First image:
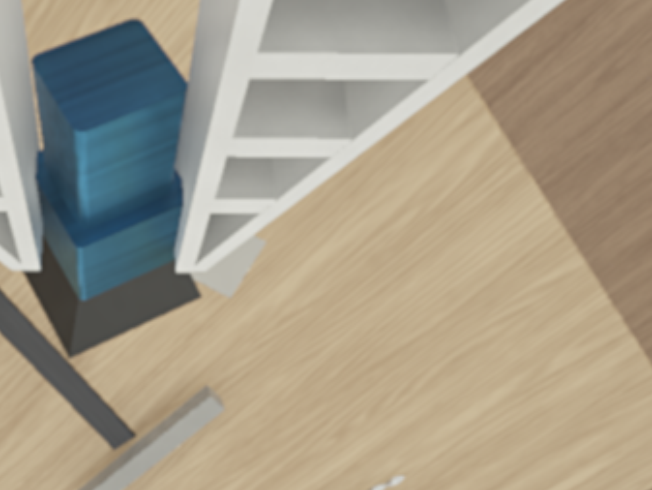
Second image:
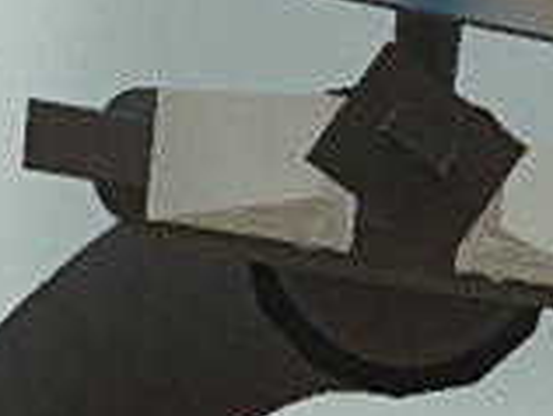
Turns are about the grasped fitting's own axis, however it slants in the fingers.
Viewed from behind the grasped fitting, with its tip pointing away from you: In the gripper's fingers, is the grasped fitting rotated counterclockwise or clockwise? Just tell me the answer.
counterclockwise
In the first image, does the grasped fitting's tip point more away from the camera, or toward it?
away
